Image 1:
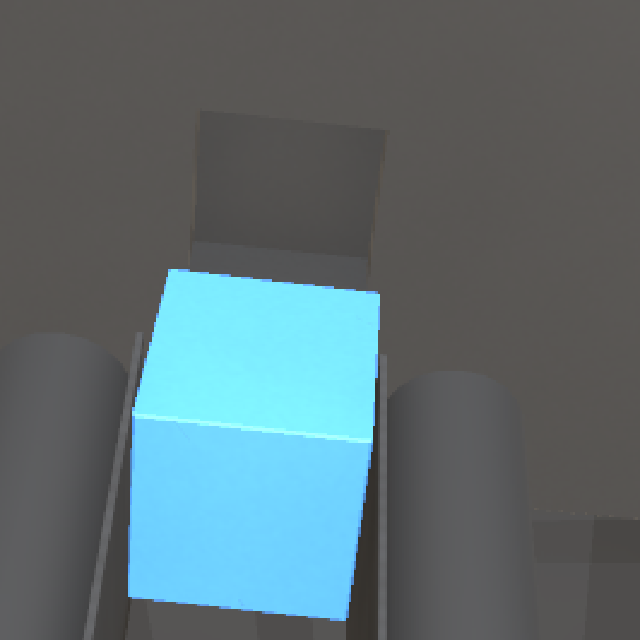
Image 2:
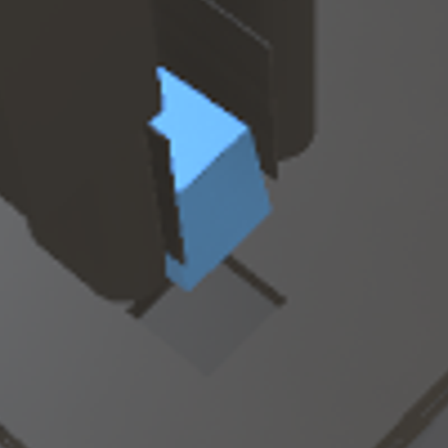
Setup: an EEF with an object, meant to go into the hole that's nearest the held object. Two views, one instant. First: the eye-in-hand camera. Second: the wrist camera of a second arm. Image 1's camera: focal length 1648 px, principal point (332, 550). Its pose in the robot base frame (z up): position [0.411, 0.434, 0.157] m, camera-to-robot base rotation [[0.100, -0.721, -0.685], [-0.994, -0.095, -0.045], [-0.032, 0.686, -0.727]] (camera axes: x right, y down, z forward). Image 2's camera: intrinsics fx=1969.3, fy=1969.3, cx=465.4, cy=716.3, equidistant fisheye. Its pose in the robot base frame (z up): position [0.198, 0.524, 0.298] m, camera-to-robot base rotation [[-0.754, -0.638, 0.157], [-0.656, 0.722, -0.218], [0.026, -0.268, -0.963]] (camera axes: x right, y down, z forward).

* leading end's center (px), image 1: (266, 369)
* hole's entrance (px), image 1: (284, 203)
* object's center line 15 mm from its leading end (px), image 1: (252, 467)
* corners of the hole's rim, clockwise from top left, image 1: (196, 109), (388, 130), (366, 289), (188, 271)
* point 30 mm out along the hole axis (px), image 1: (266, 386)
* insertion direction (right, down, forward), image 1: [0.03, -0.69, 0.73]
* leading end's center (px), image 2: (188, 221)
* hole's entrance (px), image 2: (206, 304)
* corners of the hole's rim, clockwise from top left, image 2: (125, 310), (205, 234), (287, 299), (207, 377)
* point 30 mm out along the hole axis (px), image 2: (187, 213)
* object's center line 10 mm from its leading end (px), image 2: (176, 185)
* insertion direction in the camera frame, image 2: [-0.03, 0.27, 0.96]
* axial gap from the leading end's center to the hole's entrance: 27.7 mm
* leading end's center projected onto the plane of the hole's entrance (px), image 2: (205, 305)
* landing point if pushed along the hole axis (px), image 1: (283, 202)
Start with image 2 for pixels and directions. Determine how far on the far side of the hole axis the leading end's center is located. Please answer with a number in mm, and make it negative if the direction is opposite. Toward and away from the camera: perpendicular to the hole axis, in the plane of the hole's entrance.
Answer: 0.0
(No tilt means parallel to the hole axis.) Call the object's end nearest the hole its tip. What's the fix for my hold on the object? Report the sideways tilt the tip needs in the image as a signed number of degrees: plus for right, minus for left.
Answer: -4°
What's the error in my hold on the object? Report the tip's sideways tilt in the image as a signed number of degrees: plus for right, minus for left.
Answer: 4°
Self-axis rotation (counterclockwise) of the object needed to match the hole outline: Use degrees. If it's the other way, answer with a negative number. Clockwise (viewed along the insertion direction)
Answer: 0
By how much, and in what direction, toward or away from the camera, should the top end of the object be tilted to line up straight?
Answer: 3° toward the camera
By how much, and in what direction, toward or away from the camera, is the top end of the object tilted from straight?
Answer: 3° away from the camera
